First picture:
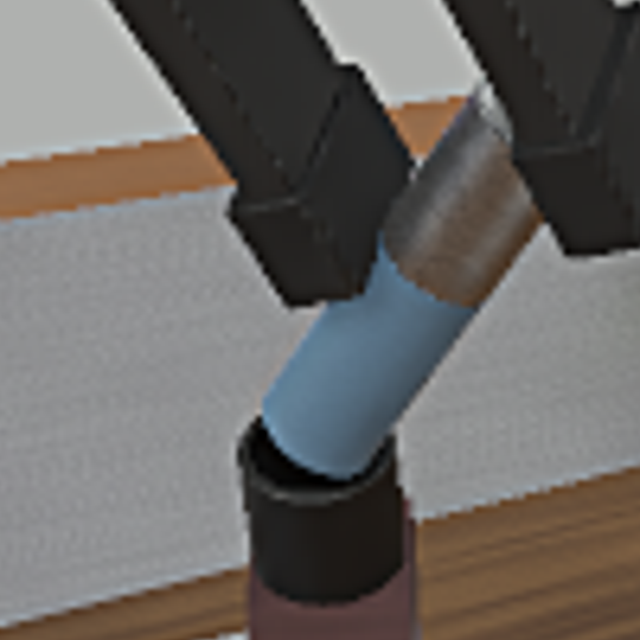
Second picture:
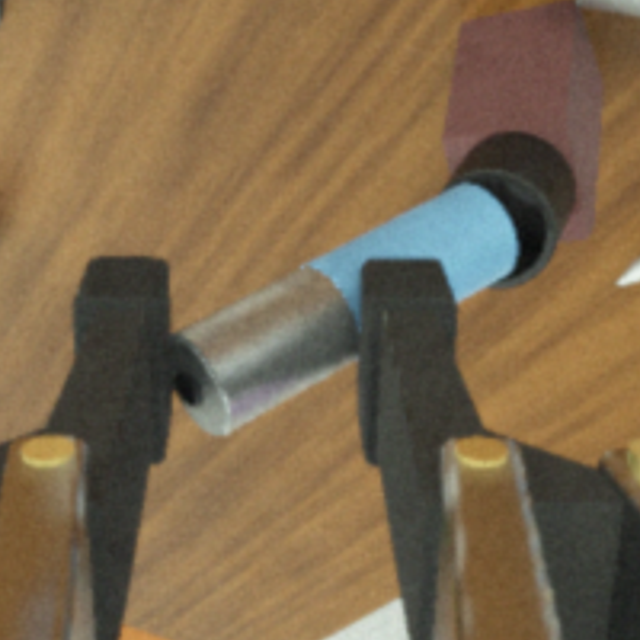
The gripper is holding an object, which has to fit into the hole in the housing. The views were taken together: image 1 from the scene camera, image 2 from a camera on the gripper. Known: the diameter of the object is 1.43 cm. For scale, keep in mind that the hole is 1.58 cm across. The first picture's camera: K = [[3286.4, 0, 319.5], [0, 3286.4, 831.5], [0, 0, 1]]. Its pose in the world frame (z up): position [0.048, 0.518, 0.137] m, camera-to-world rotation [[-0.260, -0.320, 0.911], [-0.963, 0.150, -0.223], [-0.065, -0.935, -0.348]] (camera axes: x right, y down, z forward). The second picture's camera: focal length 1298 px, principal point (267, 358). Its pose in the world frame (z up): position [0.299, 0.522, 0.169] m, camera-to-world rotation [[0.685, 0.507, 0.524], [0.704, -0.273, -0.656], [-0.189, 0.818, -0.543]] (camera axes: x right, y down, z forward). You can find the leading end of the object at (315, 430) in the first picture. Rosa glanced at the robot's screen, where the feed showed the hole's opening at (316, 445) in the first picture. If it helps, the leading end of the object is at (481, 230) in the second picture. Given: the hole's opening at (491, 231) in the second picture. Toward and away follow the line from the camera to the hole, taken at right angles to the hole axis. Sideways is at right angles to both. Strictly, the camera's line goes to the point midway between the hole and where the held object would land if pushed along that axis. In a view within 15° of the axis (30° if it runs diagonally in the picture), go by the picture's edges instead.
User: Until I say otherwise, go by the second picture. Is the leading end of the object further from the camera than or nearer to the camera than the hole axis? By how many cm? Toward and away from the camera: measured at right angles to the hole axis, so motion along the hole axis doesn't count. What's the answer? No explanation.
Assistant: 0.1 cm nearer

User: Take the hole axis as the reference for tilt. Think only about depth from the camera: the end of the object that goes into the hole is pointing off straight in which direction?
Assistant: Toward the camera

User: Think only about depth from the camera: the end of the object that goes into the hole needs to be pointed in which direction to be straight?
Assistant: Away from the camera

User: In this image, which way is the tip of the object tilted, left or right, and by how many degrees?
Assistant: Right, 25 degrees

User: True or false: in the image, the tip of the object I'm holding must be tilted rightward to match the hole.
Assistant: False
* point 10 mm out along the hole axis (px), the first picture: (308, 379)
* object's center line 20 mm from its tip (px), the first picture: (398, 312)
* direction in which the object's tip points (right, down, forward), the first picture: [-0.46, 0.57, 0.67]
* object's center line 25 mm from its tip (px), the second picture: (346, 303)
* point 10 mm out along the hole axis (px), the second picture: (476, 259)
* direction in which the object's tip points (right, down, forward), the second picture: [0.79, -0.43, 0.44]
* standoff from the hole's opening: 0.4 cm
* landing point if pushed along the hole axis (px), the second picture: (487, 220)
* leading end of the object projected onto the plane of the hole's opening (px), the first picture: (318, 455)

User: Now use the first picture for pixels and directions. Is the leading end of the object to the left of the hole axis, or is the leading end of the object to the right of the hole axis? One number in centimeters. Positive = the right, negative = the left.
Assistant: 0.0
